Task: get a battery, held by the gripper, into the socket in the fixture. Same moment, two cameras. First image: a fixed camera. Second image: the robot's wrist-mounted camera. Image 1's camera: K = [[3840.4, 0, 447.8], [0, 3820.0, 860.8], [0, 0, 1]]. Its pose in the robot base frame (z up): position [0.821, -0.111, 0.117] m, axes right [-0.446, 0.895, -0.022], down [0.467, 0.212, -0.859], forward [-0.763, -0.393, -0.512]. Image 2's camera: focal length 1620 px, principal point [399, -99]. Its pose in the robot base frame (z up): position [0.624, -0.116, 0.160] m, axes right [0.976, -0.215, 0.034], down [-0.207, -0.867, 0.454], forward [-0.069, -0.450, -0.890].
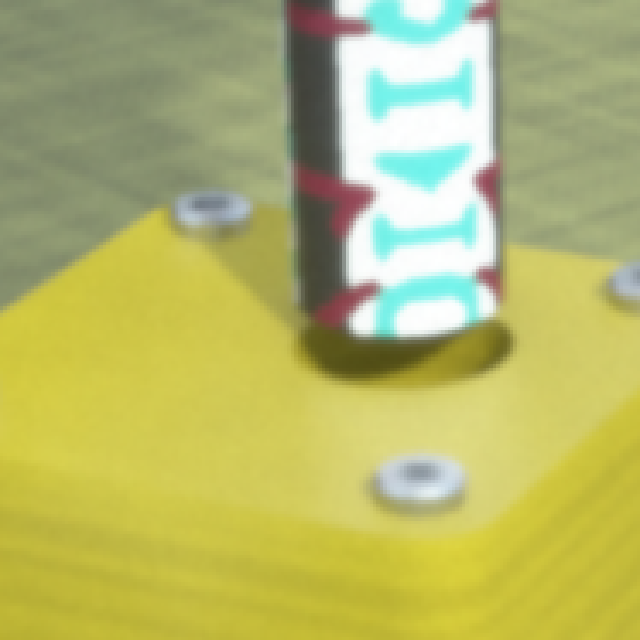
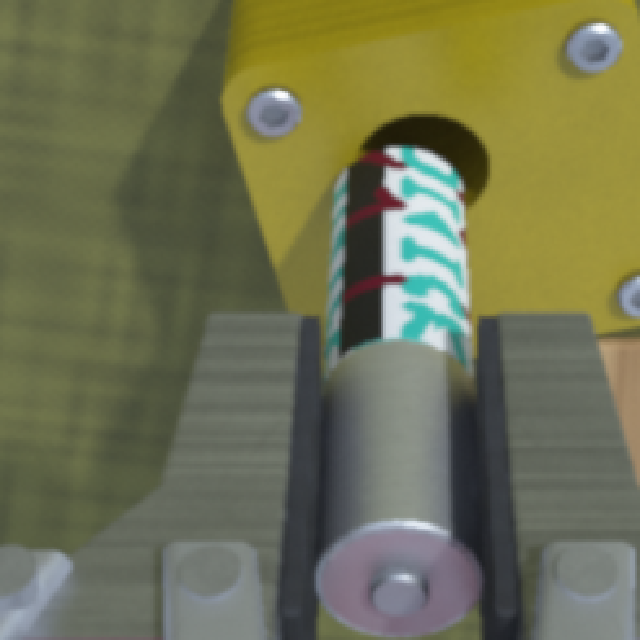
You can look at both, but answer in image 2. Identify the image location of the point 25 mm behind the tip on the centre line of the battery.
[399, 363]

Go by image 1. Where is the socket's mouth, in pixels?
[403, 344]

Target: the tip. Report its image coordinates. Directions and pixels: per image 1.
[400, 301]

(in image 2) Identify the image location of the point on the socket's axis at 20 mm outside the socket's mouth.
[431, 291]

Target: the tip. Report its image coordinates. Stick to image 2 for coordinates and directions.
[399, 197]

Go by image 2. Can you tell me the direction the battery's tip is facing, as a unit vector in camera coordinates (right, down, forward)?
[0.00, -0.48, 0.88]

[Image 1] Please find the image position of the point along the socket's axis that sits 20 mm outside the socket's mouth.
[394, 59]

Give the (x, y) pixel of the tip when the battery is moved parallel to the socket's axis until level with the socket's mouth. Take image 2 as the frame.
[398, 188]

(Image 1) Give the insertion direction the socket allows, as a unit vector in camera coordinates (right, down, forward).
[0.02, 0.86, 0.51]

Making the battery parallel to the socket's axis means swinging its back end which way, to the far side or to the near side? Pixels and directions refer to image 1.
near side

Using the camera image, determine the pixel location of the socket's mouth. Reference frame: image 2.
[421, 170]

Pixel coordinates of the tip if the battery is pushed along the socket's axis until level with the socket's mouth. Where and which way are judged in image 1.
[400, 324]

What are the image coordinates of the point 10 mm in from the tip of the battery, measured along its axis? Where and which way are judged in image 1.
[395, 160]

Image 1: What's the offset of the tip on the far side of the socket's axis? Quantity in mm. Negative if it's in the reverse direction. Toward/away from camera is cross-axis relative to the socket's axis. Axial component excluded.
+4

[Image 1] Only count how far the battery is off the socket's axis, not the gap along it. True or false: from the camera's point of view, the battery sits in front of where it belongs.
False

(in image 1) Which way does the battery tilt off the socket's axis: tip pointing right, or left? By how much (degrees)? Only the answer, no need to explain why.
0°

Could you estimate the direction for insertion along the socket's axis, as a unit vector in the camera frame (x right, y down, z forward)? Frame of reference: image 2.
[-0.03, -0.45, 0.89]

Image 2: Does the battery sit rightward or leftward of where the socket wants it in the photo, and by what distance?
Leftward, 3 mm

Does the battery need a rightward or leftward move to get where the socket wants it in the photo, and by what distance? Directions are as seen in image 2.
Rightward, 3 mm
